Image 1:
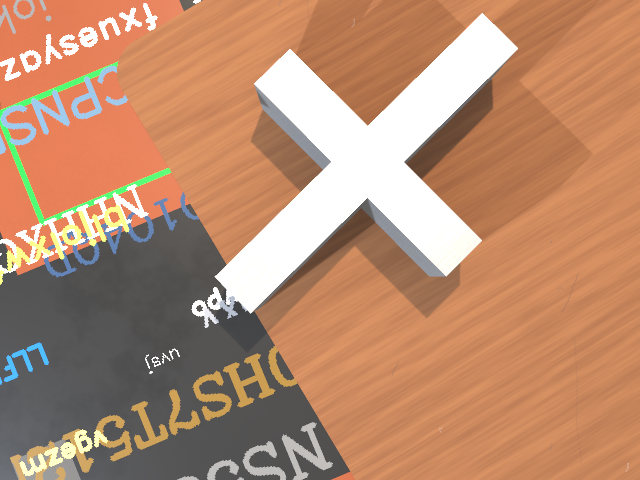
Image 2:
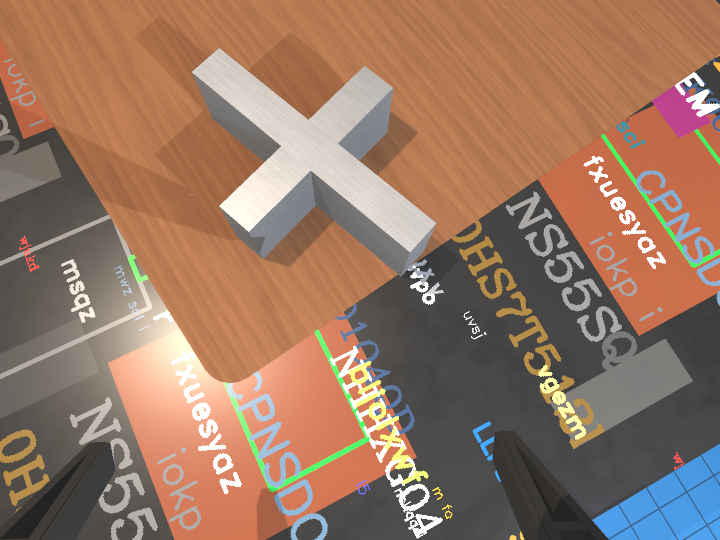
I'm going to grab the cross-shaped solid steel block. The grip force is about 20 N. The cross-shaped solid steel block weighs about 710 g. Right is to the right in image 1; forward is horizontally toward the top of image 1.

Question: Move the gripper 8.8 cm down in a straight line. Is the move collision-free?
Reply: No.
